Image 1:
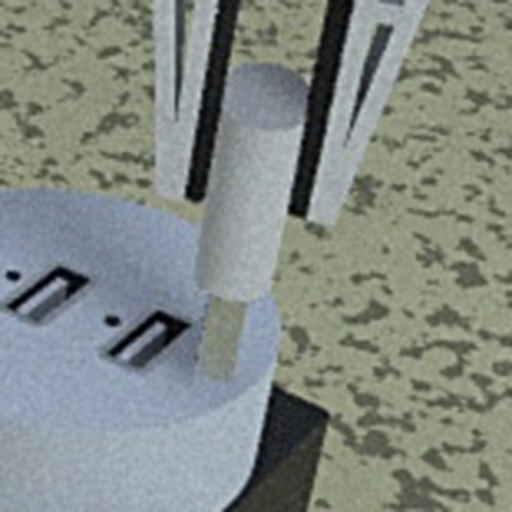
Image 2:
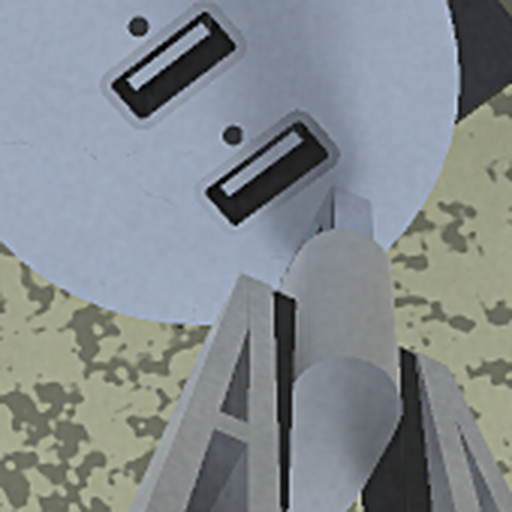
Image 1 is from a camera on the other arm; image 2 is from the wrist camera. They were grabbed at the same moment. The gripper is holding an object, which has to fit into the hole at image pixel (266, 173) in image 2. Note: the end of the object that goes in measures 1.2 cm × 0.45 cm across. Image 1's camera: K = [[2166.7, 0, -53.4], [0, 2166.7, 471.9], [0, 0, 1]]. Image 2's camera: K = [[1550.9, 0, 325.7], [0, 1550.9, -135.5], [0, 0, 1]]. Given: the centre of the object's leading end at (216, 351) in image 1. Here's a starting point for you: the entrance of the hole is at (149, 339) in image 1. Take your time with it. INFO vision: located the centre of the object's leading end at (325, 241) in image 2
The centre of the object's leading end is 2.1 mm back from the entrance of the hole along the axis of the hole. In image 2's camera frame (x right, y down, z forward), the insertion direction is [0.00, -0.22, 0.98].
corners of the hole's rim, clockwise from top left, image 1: (104, 353), (157, 309), (193, 324), (140, 370)
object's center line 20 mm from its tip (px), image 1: (244, 208)
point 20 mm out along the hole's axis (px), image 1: (173, 198)
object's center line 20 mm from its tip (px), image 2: (325, 345)
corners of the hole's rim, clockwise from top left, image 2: (202, 191), (299, 118), (331, 155), (234, 227)
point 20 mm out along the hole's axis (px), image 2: (258, 267)
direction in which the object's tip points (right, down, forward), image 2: [0.00, -0.22, 0.98]
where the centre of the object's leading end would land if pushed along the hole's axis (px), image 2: (325, 232)
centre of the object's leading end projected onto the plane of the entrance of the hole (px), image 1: (214, 364)
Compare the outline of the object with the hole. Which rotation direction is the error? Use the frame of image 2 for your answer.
Counterclockwise
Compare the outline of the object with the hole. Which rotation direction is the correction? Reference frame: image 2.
Clockwise
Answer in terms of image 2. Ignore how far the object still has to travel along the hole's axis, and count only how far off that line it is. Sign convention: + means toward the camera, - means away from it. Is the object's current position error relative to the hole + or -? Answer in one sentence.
The error is -.
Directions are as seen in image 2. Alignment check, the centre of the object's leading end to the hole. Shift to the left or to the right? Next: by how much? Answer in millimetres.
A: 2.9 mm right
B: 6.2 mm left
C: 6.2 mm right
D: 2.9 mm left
B
